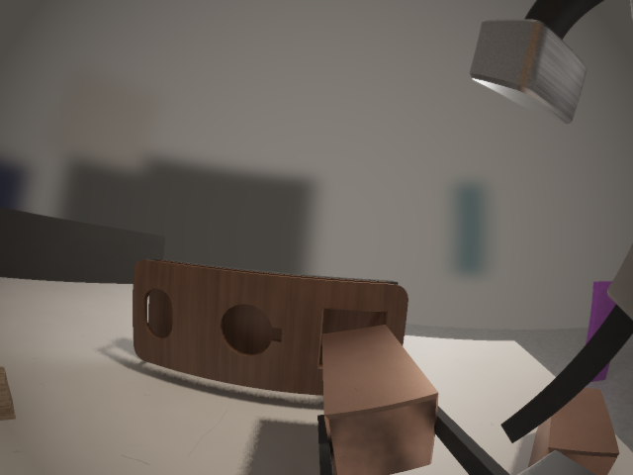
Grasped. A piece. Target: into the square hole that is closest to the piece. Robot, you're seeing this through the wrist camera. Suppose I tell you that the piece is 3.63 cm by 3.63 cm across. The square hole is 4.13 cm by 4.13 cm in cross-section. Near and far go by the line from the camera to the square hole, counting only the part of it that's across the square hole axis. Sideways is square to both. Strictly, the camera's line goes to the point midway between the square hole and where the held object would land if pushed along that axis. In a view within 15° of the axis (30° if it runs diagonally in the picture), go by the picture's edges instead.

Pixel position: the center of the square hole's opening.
[352, 340]
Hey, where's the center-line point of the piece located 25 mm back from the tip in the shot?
[363, 377]
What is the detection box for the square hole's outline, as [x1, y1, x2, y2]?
[318, 308, 386, 369]
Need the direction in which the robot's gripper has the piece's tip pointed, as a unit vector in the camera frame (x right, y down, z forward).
[0.01, 0.01, 1.00]
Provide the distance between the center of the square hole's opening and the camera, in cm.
17.9 cm
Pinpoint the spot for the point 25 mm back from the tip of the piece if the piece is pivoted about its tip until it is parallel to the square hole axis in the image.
[363, 373]
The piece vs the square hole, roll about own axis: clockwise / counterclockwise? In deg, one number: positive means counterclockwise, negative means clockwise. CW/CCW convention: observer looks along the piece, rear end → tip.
12
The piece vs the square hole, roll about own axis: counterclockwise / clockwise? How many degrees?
12 deg counterclockwise
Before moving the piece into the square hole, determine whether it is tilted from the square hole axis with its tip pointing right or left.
right
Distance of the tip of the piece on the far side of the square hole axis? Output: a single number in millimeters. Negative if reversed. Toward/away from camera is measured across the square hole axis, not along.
3.2
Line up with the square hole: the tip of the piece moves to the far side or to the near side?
near side
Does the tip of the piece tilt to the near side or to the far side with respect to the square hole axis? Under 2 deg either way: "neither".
near side
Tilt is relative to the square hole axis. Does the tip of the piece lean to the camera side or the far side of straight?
It leans to the camera side, by 5°.
